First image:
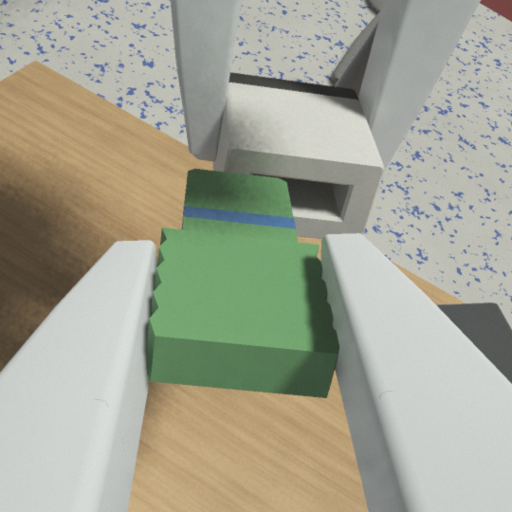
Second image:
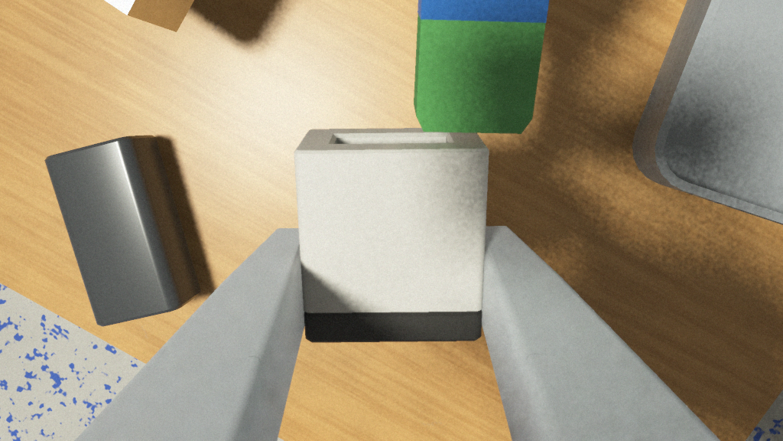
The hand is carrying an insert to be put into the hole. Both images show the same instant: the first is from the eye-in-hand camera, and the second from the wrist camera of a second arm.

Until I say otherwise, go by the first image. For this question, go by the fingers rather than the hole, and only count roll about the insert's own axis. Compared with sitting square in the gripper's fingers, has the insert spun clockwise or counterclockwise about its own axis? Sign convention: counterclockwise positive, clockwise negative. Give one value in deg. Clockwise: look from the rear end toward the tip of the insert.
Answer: -9
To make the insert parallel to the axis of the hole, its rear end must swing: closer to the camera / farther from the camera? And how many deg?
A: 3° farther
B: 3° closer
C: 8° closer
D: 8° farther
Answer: D
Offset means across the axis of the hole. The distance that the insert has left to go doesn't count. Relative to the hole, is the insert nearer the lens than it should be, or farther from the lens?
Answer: Nearer
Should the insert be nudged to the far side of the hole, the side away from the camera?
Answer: Yes
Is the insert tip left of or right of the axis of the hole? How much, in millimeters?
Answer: 10.5 mm left
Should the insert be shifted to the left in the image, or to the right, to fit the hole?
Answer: It should be shifted to the right.
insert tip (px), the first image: [234, 187]
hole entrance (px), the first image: [298, 197]
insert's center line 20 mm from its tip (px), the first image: [237, 244]
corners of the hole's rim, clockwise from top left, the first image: [253, 175], [350, 187], [340, 219], [246, 208]
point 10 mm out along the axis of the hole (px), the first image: [304, 231]
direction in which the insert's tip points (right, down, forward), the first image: [-0.01, -0.48, 0.88]
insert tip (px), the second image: [469, 127]
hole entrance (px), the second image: [391, 138]
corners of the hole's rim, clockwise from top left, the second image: [336, 134], [445, 133], [449, 142], [332, 143]
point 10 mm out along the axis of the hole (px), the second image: [390, 69]
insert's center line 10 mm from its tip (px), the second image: [476, 57]
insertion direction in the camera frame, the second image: [0.01, 0.95, 0.32]
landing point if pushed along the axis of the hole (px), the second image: [469, 139]
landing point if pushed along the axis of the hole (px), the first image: [234, 181]
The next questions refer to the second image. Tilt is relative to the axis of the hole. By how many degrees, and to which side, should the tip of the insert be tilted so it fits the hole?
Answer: 3° to the right
